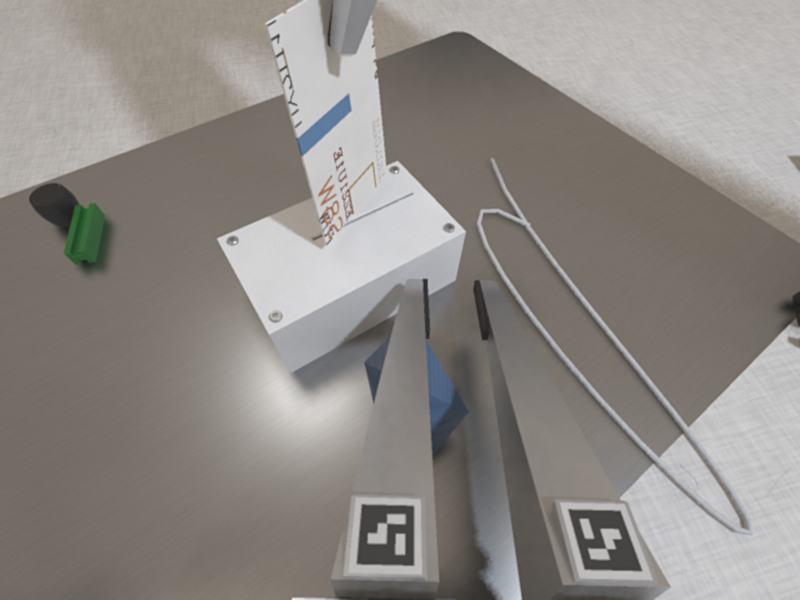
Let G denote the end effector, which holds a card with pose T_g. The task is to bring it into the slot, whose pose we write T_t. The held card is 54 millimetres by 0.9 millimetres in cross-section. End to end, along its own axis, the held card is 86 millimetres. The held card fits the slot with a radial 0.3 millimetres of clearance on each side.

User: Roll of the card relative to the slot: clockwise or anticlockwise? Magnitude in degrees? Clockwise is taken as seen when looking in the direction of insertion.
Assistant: anticlockwise, 29°

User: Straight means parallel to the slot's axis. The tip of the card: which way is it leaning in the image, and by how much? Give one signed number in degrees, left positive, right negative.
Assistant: -3°

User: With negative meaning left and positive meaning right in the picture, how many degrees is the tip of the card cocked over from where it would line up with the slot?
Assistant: 3°

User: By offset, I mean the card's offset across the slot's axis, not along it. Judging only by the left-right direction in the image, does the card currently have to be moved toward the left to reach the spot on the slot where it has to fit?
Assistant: No

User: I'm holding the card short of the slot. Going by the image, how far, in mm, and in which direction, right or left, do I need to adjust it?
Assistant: 2.7 mm, right

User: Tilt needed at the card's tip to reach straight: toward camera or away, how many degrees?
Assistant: Away, 6°

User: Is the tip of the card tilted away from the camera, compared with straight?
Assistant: No

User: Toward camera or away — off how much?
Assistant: 1.3 mm away from the camera.

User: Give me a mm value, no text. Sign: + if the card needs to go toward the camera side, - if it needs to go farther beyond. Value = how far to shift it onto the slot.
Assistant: 1.3

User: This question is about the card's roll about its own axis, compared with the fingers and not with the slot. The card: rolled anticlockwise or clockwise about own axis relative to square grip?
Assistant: anticlockwise
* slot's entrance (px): (364, 214)
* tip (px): (358, 207)
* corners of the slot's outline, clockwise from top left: (313, 237), (410, 192), (412, 194), (315, 239)
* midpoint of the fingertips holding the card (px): (328, 38)
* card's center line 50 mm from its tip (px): (340, 103)
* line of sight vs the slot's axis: 43°
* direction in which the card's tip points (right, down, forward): [0.05, 0.62, 0.78]
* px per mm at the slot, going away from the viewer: 1.6
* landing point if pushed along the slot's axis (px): (358, 213)
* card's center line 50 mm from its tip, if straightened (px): (348, 110)
